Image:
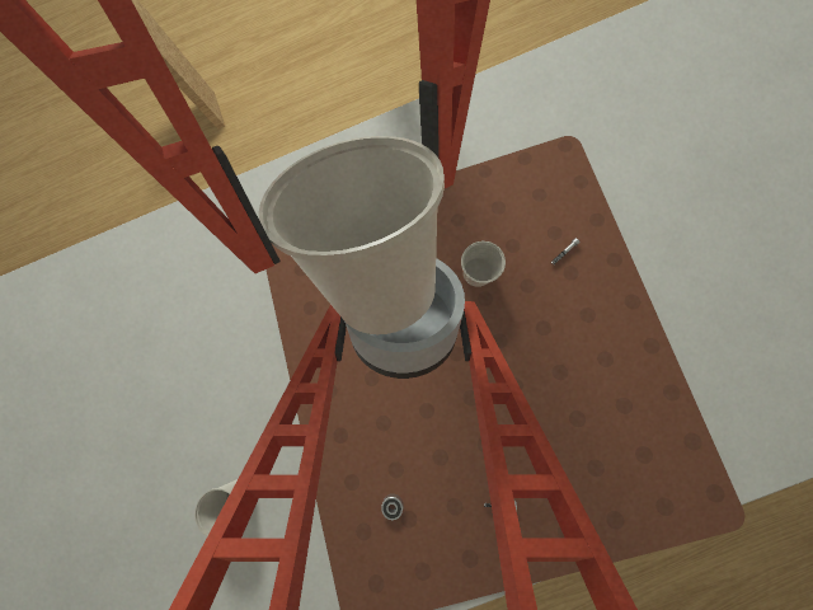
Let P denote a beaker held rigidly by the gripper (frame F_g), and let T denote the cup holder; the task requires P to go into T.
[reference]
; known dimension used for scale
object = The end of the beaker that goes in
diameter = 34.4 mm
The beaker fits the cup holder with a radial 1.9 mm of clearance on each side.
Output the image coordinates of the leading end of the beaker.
(385,290)
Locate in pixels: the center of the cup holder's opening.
(402,296)
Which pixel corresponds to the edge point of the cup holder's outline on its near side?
(406,343)
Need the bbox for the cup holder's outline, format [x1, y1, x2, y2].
[349, 256, 455, 343]
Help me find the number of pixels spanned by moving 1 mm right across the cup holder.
2.8
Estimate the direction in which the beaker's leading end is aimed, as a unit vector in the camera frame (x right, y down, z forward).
[0.16, 0.57, 0.81]
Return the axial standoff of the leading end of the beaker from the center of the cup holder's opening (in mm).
6.1
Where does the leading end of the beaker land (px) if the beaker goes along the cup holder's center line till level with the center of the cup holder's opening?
(386,301)
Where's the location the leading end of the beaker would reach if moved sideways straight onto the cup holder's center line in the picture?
(402,285)
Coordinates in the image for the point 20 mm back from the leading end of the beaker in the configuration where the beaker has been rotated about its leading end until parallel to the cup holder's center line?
(380,250)
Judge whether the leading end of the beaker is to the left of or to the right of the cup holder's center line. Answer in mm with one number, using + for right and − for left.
-6.0
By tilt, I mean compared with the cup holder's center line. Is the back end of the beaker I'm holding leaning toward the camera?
No.
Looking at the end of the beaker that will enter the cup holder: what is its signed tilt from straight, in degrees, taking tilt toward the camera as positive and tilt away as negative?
2.2°
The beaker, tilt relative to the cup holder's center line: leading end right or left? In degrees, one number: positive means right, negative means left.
8.2
